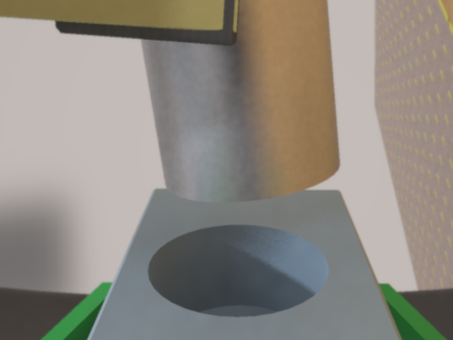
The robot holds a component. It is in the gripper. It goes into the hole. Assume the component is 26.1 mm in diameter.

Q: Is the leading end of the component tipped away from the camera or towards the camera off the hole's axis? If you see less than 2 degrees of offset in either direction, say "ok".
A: towards

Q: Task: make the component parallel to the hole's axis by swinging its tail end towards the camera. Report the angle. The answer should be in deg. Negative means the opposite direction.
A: 3

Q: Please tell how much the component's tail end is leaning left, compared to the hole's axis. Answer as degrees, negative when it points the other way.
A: 7

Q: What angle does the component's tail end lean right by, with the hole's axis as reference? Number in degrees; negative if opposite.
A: -7

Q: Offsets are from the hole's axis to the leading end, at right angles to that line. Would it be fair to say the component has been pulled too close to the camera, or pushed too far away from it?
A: pushed

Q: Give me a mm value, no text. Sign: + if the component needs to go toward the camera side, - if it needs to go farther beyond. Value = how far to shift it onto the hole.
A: 0.7

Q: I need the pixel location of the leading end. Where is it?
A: (252, 170)

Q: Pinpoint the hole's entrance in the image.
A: (238, 263)

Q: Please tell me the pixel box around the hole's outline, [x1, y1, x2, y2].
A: [147, 224, 328, 316]

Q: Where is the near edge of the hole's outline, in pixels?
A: (237, 316)

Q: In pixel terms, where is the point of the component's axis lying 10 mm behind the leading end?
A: (244, 104)

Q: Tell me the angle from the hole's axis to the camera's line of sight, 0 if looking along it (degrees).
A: 60

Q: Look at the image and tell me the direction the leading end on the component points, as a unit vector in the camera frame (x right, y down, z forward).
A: [0.11, 0.96, 0.27]

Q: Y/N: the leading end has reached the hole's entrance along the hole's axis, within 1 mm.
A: no

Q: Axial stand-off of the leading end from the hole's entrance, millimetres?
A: 15.4 mm

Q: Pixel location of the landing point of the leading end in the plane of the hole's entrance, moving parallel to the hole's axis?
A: (251, 261)
